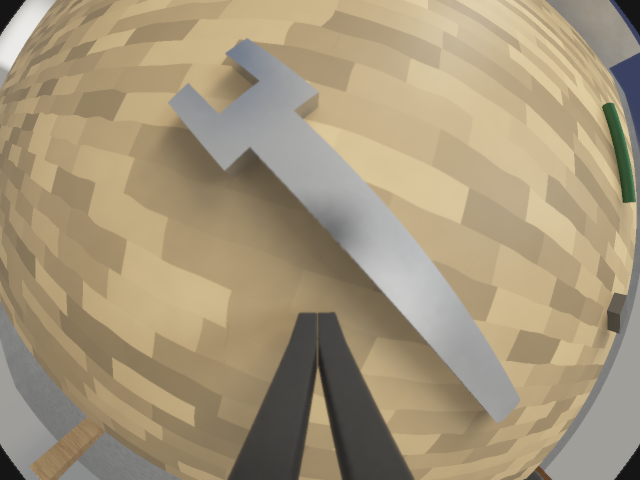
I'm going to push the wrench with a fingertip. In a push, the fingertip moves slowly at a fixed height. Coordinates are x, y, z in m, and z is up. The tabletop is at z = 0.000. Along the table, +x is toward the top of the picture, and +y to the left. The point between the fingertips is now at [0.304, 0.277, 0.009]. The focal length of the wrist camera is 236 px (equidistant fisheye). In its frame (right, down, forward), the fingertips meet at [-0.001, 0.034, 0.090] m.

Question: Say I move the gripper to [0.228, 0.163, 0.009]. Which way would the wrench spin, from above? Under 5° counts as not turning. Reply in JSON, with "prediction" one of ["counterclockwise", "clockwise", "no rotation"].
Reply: {"prediction": "no rotation"}
